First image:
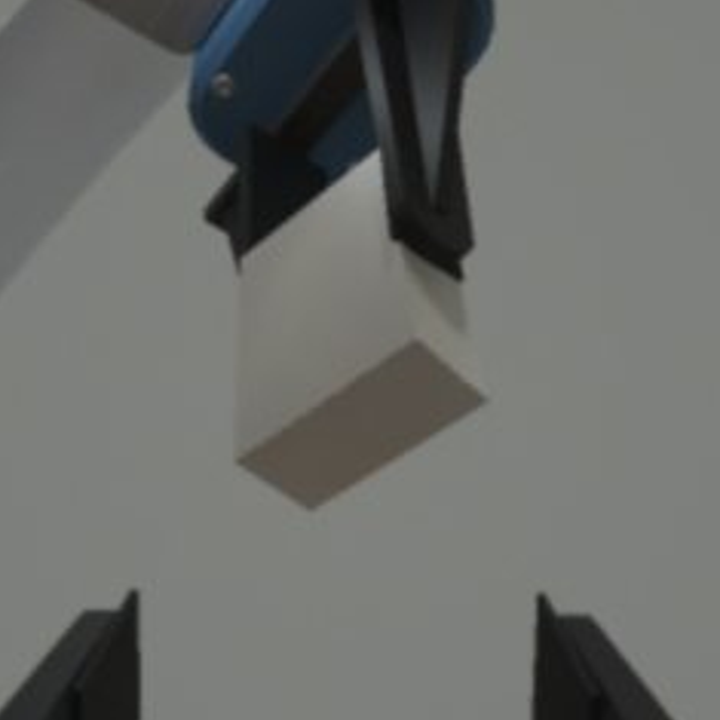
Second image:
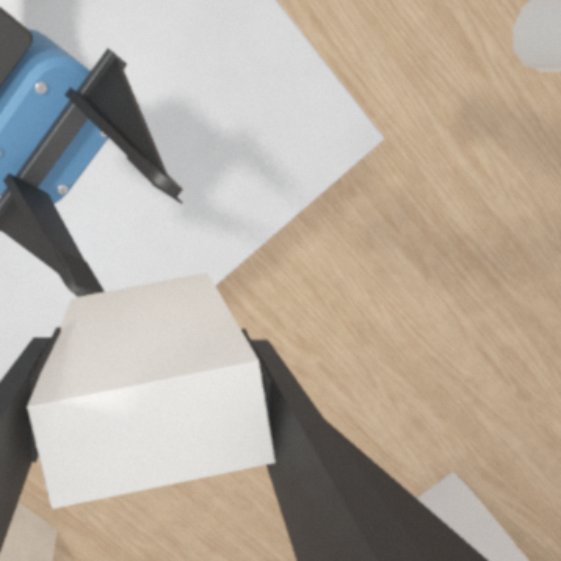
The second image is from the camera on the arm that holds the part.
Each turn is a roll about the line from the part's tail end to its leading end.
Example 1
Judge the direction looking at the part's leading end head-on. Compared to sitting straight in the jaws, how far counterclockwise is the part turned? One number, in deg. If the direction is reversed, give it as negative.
-11.4
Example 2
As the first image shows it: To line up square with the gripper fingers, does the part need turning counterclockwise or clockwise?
Counterclockwise
